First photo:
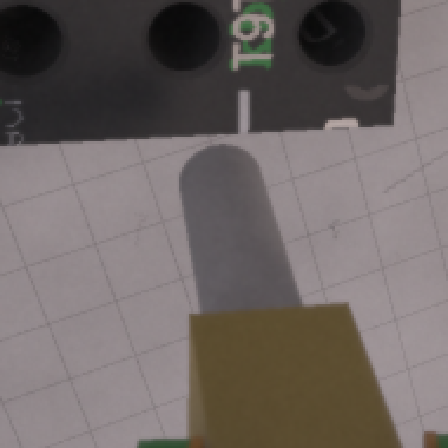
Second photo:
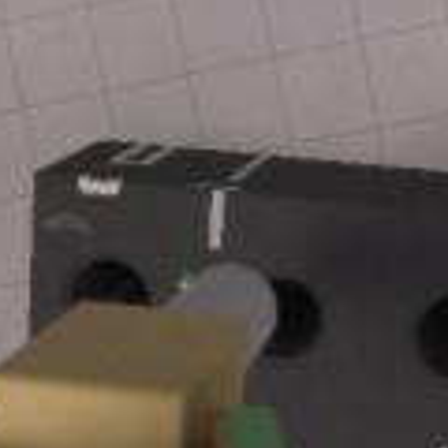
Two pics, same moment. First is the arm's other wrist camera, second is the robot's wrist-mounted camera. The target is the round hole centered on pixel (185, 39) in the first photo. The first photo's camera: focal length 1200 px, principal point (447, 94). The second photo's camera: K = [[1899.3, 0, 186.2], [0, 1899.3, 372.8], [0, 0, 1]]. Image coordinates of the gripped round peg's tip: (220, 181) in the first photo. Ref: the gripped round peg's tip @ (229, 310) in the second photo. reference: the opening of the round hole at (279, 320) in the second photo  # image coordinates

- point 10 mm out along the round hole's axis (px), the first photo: (192, 54)
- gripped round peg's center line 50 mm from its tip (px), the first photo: (264, 362)
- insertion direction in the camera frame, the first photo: [-0.33, -0.33, 0.89]
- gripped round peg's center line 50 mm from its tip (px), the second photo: (163, 386)
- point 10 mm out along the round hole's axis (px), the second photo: (267, 334)
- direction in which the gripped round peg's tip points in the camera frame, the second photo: [0.17, -0.20, 0.96]
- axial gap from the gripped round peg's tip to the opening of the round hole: 42.4 mm
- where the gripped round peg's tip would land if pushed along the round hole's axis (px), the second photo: (284, 252)
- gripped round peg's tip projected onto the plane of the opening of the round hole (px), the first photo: (185, 94)
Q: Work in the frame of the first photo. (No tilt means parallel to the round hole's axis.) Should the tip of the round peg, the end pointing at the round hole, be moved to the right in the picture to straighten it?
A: No
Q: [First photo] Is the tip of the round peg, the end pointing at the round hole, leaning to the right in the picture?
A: Yes
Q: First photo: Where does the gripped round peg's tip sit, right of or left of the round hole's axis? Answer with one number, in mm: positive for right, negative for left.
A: -4.1
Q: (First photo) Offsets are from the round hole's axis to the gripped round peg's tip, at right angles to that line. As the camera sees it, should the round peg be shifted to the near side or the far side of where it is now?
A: the near side
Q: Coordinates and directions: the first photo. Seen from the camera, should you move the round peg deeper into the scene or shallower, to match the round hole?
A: Shallower
